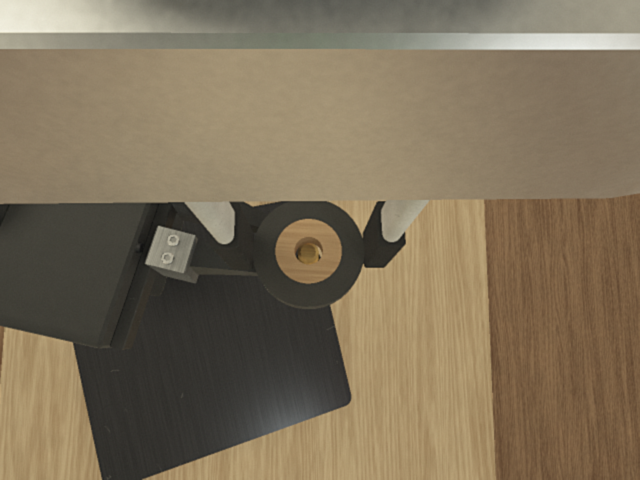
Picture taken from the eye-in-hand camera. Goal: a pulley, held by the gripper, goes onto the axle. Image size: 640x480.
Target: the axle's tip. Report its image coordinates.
(308, 251)

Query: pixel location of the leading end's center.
(308, 256)

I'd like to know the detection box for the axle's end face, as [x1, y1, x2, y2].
[300, 244, 315, 259]

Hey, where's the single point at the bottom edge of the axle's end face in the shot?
(308, 259)

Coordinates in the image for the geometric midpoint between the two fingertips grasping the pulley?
(308, 250)

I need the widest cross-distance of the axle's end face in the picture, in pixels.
15 px

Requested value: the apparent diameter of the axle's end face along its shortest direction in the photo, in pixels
15 px

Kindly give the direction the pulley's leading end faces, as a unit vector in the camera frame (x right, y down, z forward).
[-0.02, 0.26, 0.97]

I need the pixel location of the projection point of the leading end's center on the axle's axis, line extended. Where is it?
(308, 250)

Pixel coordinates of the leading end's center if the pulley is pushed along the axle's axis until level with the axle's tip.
(308, 257)

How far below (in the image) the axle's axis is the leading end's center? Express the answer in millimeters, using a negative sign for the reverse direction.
2.4

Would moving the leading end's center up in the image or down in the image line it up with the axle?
Up
